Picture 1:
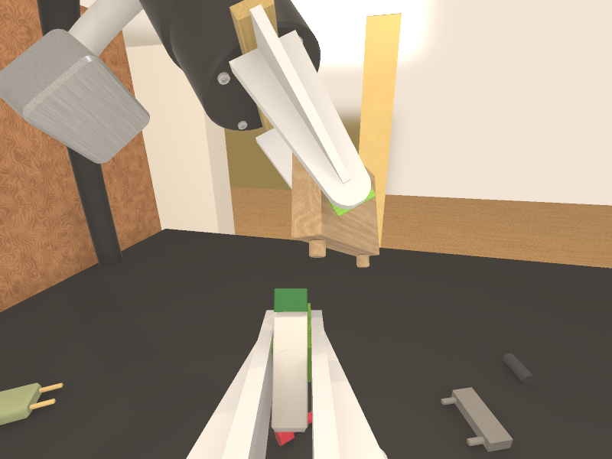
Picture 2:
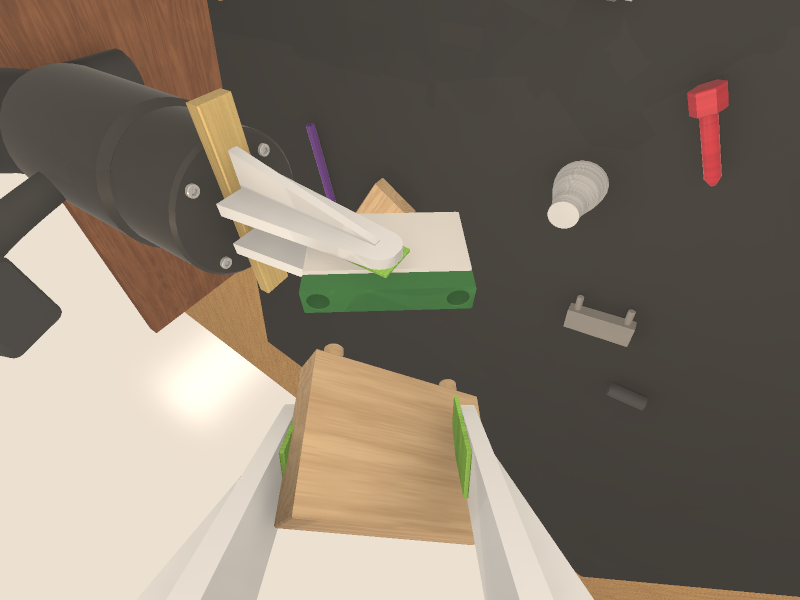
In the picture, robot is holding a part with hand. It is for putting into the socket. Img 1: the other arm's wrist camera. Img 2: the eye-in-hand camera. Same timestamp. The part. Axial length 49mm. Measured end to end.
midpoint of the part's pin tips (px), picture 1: [343, 262]
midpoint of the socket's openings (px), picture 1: [294, 291]
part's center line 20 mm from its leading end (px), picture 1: [342, 217]
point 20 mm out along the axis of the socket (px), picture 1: [294, 243]
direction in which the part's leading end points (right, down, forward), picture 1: [0.00, 0.97, -0.22]
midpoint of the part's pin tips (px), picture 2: [394, 366]
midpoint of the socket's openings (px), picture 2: [388, 300]
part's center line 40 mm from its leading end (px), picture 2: [396, 494]
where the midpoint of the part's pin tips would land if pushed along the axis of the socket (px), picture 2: [393, 337]
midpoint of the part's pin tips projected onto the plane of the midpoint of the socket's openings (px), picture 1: [344, 291]
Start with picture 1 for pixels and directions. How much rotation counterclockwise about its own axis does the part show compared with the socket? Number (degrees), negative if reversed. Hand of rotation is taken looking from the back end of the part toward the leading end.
-32
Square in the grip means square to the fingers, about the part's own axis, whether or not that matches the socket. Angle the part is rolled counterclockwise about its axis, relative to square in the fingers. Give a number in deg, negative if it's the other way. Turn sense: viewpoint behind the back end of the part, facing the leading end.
-32
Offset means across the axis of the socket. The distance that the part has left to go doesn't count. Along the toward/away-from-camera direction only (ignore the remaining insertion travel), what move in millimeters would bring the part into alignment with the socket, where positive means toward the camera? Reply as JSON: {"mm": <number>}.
{"mm": 2}
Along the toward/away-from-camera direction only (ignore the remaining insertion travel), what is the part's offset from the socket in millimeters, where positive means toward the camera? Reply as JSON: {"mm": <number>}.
{"mm": -2}
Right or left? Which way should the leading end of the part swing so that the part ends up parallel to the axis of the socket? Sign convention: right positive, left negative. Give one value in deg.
0
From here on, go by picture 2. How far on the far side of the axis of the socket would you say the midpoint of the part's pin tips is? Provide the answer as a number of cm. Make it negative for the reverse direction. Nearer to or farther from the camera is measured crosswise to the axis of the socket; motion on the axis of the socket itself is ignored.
2.1
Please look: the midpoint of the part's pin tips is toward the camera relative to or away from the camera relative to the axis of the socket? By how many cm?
away, 2.1 cm
